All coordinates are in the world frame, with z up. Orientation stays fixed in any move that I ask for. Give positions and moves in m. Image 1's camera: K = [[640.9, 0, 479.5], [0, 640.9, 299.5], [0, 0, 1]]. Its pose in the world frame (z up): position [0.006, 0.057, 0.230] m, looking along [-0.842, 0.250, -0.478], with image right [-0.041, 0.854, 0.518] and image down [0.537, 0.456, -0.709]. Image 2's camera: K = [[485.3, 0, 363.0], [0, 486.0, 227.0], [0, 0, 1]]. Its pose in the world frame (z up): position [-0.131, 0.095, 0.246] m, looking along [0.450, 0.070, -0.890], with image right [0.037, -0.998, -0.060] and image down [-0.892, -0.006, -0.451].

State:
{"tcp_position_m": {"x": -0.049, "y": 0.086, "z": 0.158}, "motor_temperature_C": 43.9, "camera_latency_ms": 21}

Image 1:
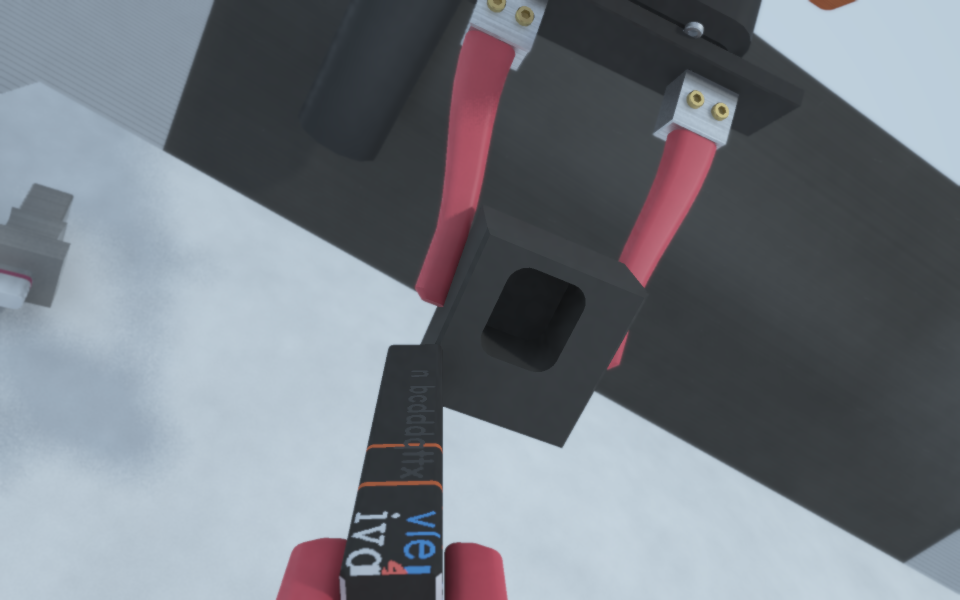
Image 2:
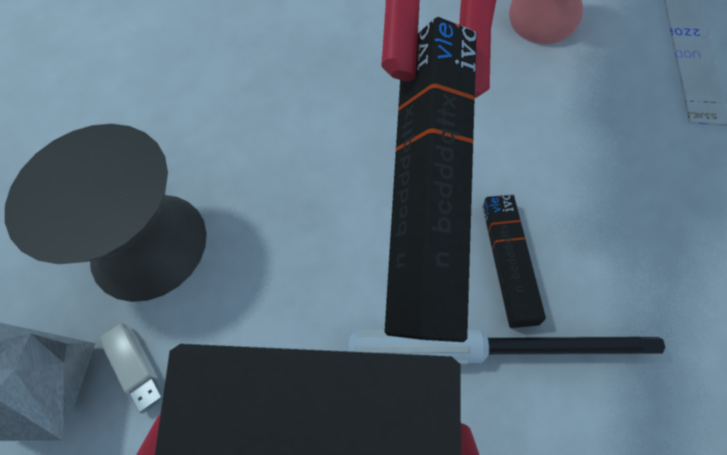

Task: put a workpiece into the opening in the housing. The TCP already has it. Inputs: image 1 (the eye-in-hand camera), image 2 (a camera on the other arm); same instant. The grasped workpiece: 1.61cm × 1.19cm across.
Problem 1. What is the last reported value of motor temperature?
43.9 C
